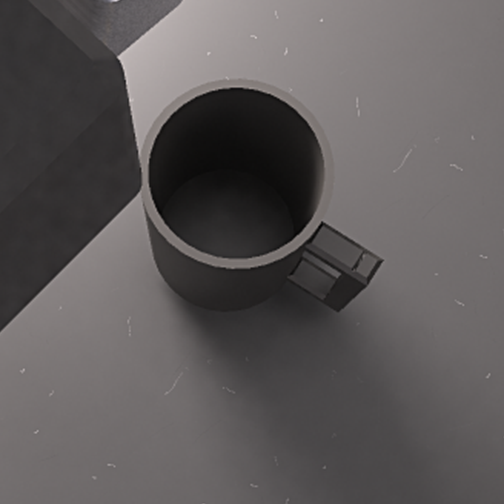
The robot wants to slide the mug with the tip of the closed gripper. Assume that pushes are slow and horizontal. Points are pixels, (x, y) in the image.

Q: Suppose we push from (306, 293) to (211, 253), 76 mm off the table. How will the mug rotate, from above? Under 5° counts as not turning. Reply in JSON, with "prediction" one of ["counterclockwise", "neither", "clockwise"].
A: {"prediction": "clockwise"}
